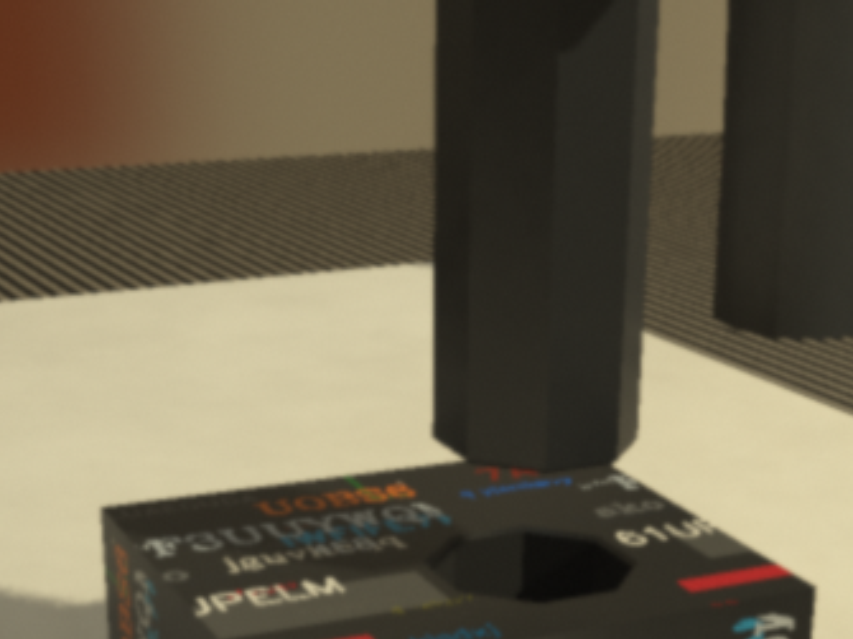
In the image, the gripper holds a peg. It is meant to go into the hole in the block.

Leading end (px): (535, 441)
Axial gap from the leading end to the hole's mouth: 25.7 mm
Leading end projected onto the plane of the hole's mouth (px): (532, 562)
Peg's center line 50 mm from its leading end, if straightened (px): (543, 189)
